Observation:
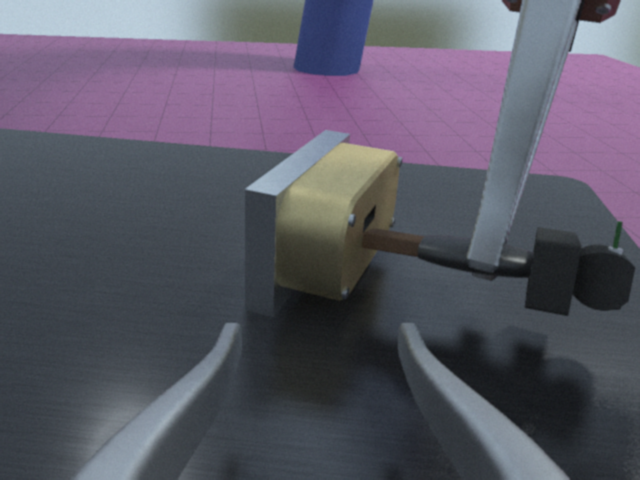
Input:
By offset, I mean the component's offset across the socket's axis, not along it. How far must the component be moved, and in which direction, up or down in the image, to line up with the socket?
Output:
6.4 mm up
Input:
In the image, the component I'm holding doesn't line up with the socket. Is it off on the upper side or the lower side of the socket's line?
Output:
lower
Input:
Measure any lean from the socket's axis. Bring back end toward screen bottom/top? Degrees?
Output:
Toward screen bottom, 2°
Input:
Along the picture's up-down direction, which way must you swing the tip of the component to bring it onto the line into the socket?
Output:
Upward
